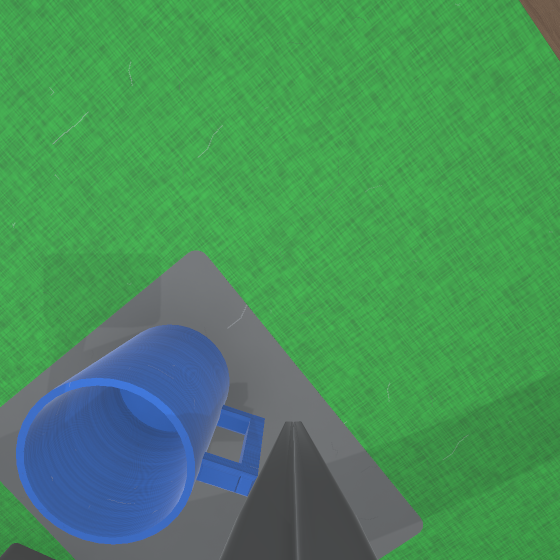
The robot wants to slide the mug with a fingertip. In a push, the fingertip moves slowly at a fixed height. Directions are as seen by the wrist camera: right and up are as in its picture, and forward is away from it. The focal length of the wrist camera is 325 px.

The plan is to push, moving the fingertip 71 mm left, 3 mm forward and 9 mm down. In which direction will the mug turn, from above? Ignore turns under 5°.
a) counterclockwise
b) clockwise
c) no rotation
c

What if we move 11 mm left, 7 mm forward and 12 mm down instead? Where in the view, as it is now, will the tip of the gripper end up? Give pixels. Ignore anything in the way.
(269, 449)

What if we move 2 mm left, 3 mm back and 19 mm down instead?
(289, 476)

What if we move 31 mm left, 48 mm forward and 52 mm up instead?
(239, 310)

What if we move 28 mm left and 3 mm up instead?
(233, 423)

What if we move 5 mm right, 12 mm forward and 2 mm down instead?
(302, 424)

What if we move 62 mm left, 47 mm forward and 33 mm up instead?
(189, 341)

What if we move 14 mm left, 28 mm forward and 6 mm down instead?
(266, 418)
